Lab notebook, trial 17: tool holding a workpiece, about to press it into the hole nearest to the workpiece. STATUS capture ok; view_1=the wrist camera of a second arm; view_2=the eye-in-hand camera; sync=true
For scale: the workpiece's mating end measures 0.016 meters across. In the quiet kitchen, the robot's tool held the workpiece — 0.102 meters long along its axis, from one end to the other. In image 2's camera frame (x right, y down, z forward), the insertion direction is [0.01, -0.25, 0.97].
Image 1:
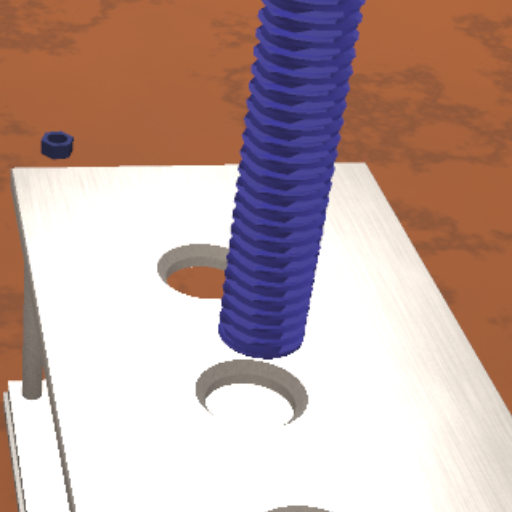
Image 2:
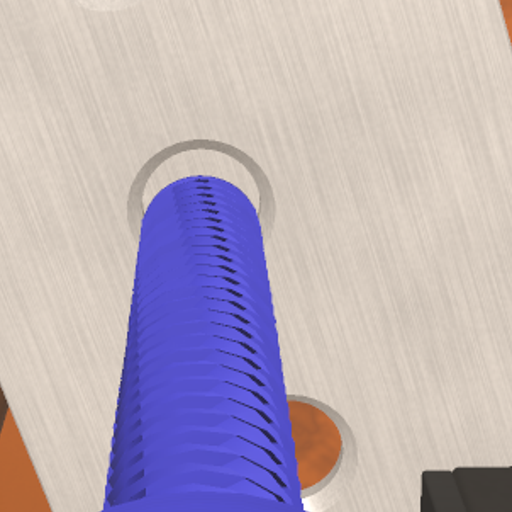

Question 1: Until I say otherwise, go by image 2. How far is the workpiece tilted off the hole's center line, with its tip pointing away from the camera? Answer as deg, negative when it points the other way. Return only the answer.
+1
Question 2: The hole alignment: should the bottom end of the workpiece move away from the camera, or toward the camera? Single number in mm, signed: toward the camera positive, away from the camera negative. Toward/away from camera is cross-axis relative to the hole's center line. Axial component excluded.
-1.6
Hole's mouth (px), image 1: (251,393)
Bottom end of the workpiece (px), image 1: (260,335)
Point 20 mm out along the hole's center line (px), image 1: (265,302)
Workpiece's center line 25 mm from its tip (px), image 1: (279,212)
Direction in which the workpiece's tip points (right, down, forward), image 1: [-0.08, 0.78, 0.62]
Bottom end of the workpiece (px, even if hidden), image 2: (200,230)
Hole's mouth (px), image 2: (201,210)
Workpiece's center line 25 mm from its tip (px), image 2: (201,308)
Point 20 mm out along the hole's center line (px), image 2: (201,267)
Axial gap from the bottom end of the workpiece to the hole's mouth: 11.7 mm
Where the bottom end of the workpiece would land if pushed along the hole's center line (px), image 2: (200,200)
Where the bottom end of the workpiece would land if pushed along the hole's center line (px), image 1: (252,387)
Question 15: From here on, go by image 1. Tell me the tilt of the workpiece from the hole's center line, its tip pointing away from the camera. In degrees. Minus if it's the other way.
-1
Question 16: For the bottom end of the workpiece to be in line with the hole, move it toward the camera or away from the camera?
Toward
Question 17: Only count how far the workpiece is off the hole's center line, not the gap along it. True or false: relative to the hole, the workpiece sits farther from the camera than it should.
True
